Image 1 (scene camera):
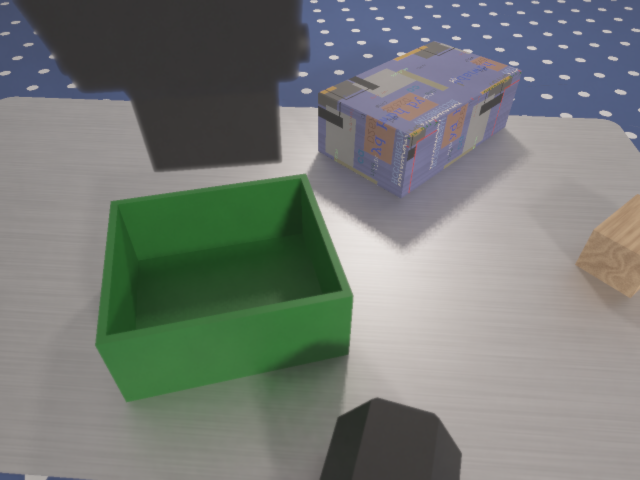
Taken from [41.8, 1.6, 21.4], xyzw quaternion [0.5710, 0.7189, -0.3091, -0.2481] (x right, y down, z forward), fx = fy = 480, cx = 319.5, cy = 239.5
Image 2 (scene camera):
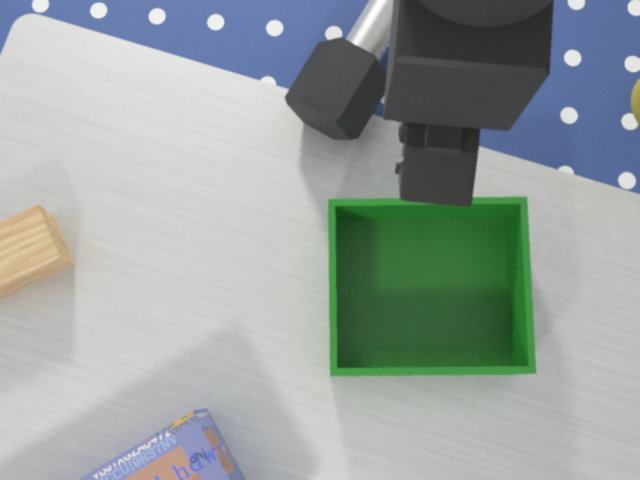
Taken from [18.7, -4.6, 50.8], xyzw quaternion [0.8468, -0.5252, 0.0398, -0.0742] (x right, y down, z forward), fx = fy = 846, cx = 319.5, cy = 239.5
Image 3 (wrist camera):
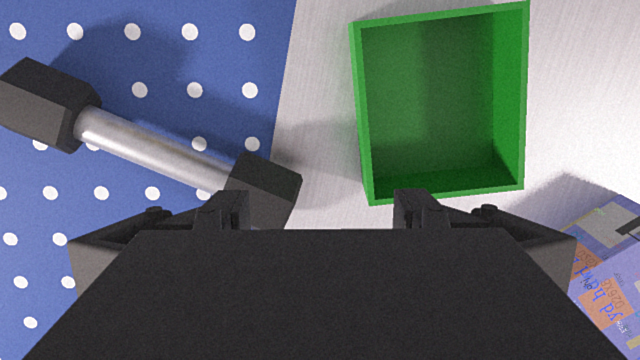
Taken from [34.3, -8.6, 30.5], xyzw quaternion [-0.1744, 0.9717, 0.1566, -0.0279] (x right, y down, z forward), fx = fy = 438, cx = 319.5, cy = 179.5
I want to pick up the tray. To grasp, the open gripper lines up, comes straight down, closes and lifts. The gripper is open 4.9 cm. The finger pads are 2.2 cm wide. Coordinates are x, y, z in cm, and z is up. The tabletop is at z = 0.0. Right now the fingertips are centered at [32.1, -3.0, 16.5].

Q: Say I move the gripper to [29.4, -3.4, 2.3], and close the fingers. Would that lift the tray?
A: Yes.
